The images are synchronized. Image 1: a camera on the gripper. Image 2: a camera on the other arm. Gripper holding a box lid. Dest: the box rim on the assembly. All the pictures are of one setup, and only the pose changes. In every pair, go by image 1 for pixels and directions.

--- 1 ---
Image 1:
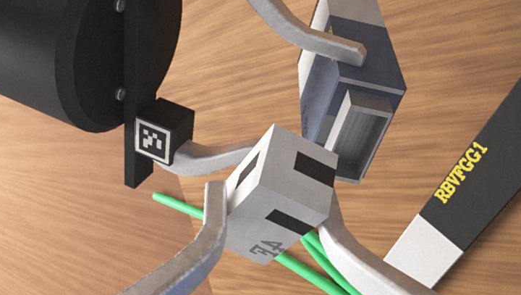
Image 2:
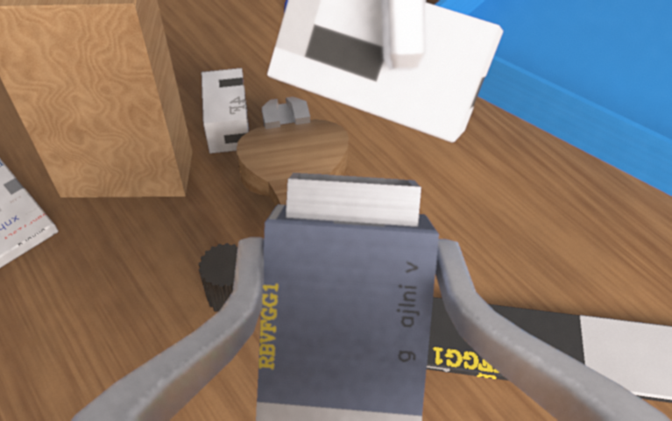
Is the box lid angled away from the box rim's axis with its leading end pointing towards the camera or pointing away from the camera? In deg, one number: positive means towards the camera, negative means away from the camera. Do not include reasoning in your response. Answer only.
11

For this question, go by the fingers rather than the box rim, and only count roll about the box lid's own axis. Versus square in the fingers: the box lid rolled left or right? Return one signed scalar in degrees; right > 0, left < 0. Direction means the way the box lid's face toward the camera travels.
21

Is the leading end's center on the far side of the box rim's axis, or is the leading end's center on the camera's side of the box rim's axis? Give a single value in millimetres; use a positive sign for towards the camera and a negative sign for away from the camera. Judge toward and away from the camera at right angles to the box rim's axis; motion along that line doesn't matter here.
7.0

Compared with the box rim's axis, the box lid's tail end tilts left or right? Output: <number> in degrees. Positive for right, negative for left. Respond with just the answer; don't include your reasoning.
-12

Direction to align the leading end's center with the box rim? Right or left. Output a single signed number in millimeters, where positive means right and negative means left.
22.2

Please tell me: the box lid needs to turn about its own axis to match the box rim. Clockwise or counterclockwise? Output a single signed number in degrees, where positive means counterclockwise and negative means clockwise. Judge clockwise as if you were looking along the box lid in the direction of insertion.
14

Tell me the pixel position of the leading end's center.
(276, 170)

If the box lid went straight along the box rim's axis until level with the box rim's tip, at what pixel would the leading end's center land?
(276, 134)

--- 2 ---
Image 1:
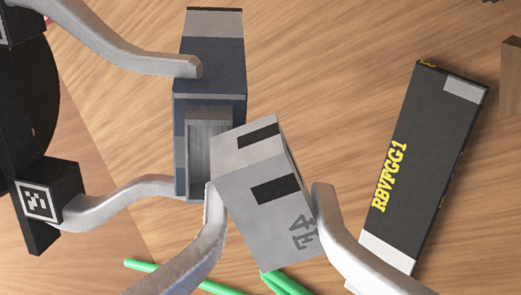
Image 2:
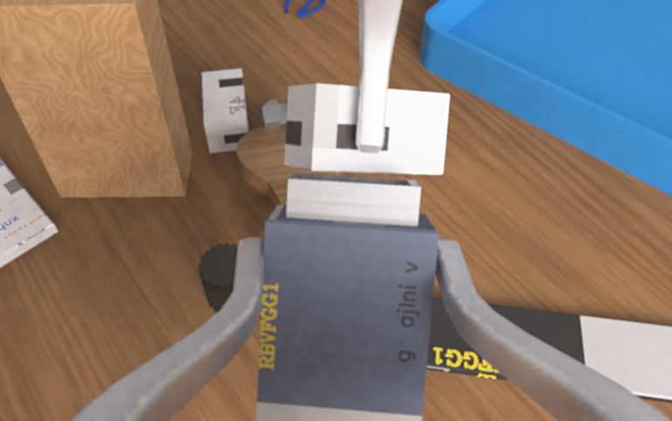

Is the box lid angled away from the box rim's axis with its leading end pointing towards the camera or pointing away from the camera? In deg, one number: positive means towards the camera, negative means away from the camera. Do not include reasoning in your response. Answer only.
0

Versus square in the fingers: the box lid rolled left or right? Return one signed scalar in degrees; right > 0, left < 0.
-25

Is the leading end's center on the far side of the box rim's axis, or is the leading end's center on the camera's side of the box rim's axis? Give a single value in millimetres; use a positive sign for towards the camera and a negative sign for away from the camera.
-3.0

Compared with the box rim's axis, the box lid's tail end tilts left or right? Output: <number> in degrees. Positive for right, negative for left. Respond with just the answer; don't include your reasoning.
2

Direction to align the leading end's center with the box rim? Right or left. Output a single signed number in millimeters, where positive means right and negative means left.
-15.3

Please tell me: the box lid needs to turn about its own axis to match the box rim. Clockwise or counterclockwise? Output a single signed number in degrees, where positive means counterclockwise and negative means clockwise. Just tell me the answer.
-25

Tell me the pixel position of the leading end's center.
(265, 173)

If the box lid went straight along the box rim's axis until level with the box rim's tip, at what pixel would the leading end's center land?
(264, 172)
